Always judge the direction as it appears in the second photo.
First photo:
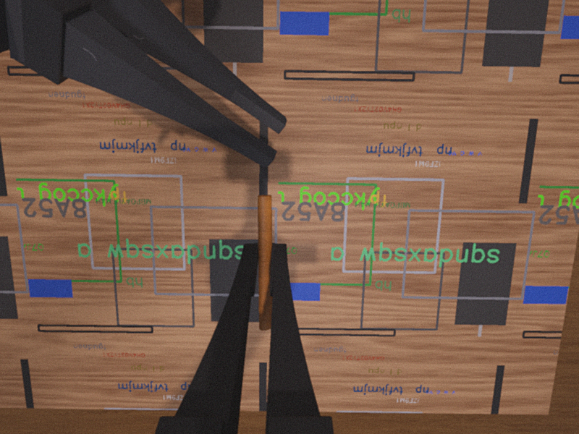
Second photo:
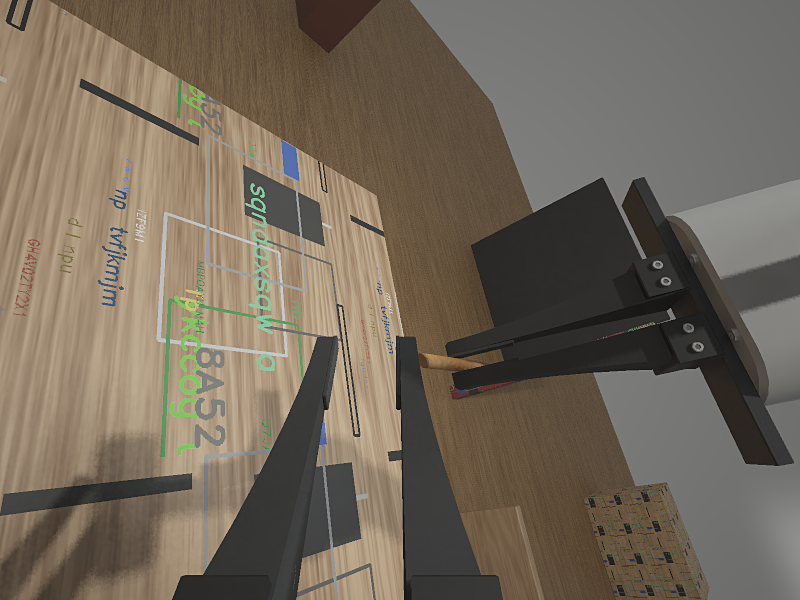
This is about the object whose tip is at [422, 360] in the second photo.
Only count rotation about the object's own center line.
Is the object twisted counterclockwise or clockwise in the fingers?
counterclockwise
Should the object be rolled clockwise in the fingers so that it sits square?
yes
